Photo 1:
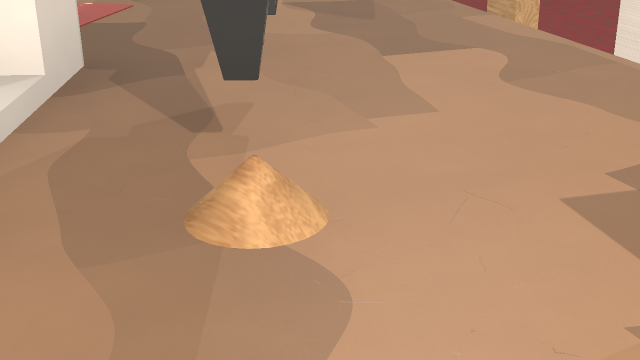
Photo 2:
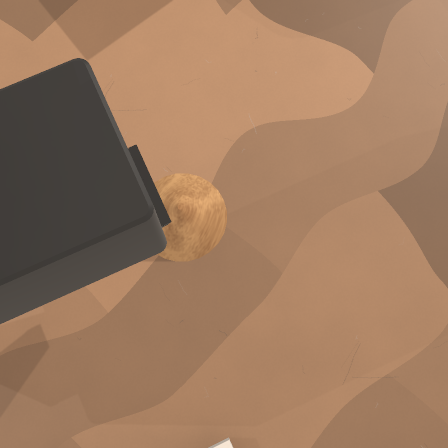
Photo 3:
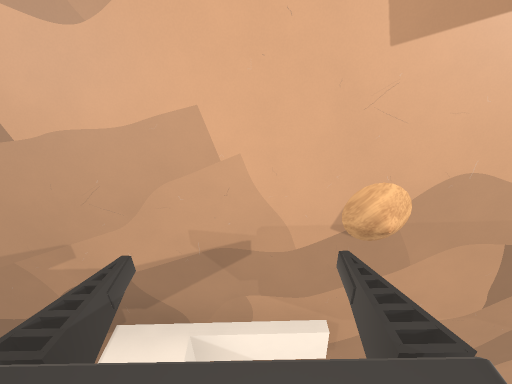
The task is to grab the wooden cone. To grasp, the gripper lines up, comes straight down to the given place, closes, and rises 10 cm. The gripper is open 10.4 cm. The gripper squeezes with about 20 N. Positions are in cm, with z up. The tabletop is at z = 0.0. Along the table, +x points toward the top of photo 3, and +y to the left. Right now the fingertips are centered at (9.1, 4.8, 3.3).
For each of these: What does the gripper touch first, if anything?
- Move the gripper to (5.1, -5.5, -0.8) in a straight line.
The table
